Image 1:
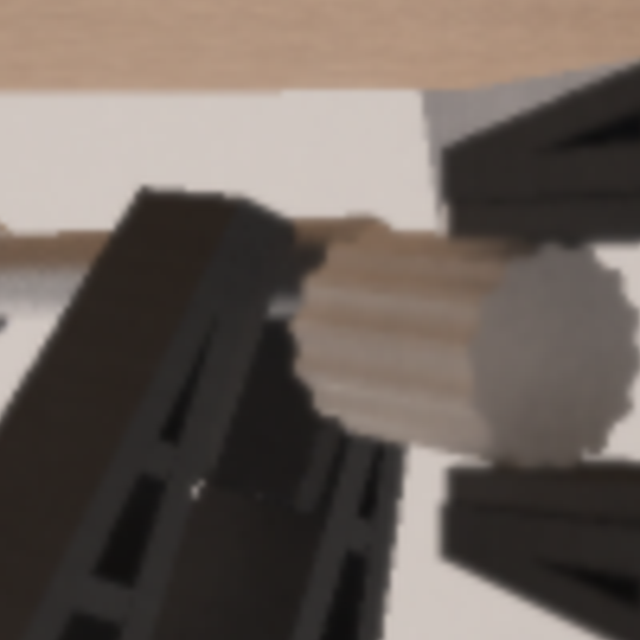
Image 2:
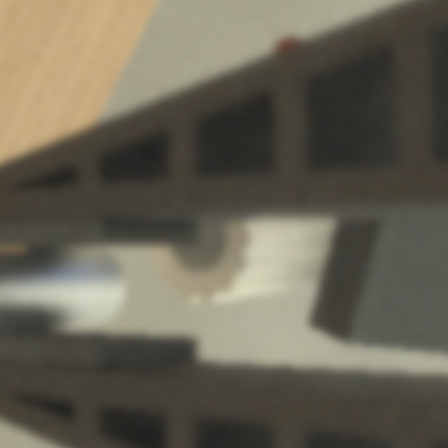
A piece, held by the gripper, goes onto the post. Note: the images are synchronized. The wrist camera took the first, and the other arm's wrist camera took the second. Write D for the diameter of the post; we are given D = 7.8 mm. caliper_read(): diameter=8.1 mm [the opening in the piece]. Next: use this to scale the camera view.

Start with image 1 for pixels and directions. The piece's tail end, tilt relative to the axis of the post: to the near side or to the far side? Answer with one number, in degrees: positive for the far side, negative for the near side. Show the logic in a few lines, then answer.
If it were straight, the piece would be seen about 39° from end-on
It's seen about 35° from end-on
Its tail end leans 39 - 35 = 4° to the near side, so its leading end points to the far side
Answer: -4
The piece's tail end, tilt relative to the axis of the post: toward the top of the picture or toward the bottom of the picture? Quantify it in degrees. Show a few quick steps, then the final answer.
Leading end at (378, 331)
10 mm back along its center line: (468, 344)
If it were straight, that would be at (476, 333)
The difference has a component of 11.3 px toward the bottom of the picture
At about 15.71 px/mm, that's 11.3 / 15.71 = 0.7 mm
Its tail end leans asin(0.7 / 10) = 4° that way, so its leading end points toward the top of the picture
Answer: Down, 4°
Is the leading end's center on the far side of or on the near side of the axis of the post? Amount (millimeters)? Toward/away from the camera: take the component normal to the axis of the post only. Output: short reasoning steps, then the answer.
Image 1: leading end at (378, 331), post at (380, 268)
Image 2: leading end at (197, 235), post at (103, 283)
Let g be the gap along the axis, d the offset away from image 1's camera, and s the offset downward in image 1
s ≈ 4.4 mm
In image 1 it looks -0.2 mm out along the axis: 0.63 g + 0.78 d - 0.02 s = -0.2
In image 2 it looks 10.1 mm out along the axis: 0.62 g - 0.32 d + 0.72 s = 10.1
Solving: g = 7.8 mm, d = -6.5 mm
Answer: Near side, 6.5 mm
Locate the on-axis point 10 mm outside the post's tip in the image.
(471, 266)
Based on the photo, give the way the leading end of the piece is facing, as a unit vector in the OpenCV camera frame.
[-0.47, -0.08, 0.88]
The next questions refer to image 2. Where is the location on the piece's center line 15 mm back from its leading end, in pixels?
(280, 227)
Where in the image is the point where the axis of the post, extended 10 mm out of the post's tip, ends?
(159, 279)
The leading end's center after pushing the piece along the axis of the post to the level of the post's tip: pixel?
(152, 236)
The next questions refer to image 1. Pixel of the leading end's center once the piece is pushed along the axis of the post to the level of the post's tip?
(308, 330)
